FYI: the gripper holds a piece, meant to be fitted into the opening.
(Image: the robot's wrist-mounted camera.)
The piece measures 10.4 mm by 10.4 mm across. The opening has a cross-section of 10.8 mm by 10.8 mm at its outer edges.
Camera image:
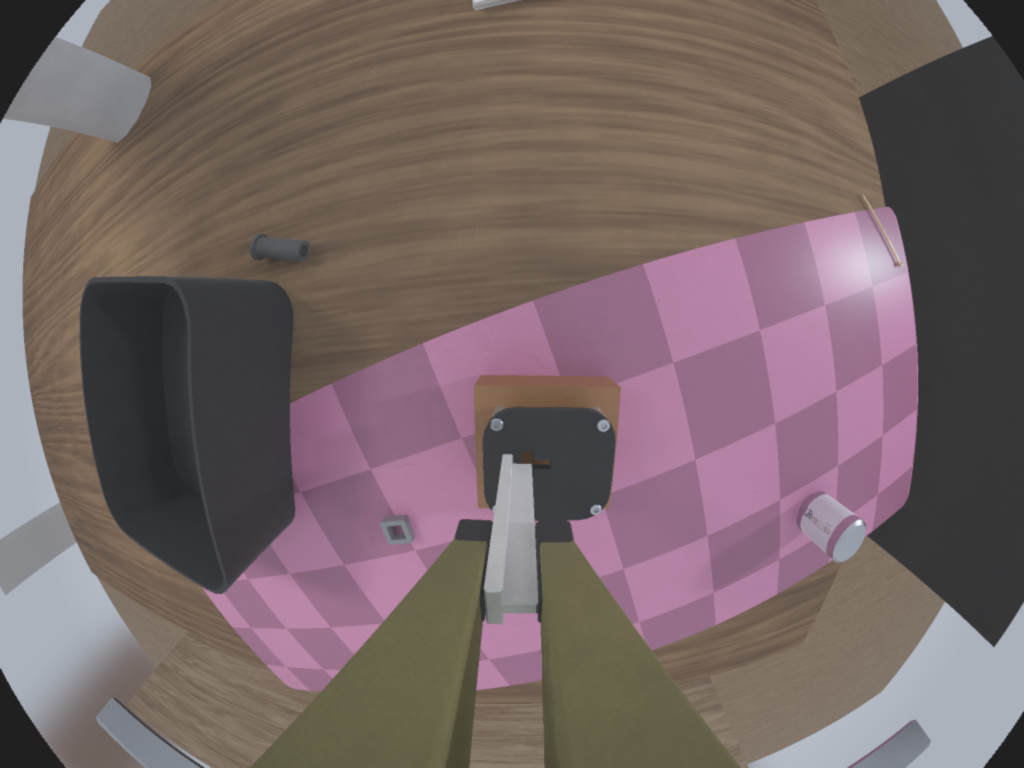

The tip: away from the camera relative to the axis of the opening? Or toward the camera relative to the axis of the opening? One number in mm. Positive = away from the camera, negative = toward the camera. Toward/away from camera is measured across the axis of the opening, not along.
-1
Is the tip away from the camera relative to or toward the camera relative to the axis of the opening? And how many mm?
Toward, 1 mm
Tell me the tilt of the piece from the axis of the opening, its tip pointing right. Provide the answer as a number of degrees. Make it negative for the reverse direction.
0
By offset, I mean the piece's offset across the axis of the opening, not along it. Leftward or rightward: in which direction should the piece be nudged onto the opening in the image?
Rightward
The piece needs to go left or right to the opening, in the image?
Right
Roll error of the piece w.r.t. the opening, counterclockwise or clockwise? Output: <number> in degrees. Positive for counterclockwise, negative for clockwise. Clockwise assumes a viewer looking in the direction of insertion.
0
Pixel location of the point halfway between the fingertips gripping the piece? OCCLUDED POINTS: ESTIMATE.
(514, 533)
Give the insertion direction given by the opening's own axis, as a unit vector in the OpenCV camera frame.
[0.00, -0.23, 0.97]
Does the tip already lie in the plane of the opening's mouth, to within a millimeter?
No
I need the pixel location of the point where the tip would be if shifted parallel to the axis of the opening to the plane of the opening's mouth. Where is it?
(517, 461)
